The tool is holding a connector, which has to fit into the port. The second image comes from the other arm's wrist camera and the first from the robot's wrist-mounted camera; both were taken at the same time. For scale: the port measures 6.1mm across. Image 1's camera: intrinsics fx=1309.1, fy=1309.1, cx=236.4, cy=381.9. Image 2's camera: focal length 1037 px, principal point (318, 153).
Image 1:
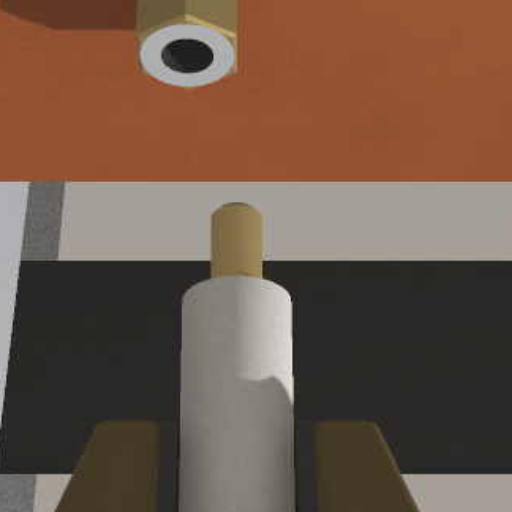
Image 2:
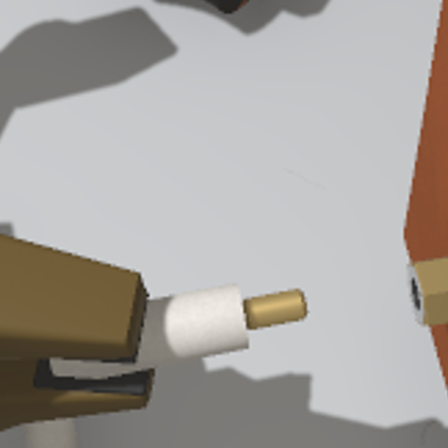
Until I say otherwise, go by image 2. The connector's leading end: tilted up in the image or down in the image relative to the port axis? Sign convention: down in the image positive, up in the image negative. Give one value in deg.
-2

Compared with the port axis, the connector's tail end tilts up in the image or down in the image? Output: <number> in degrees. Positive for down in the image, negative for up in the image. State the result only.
2

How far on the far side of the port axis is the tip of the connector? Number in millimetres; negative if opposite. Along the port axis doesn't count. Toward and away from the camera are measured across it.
-5

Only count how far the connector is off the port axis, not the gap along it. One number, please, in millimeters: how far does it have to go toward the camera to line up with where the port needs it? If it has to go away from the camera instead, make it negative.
-5 mm

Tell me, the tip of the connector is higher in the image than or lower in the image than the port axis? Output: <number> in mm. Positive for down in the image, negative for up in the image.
-2

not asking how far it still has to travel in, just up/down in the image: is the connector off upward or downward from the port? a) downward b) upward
b
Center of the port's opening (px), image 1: (187, 56)
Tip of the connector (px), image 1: (236, 211)
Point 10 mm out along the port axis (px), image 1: (185, 127)
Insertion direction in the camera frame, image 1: [0.00, -0.90, 0.44]
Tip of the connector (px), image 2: (305, 303)
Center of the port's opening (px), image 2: (415, 294)
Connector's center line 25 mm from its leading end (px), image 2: (161, 331)
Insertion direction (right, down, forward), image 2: [0.98, -0.15, 0.13]
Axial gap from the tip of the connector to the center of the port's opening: 21 mm
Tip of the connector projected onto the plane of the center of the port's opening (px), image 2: (420, 284)
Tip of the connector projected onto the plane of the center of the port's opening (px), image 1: (236, 61)
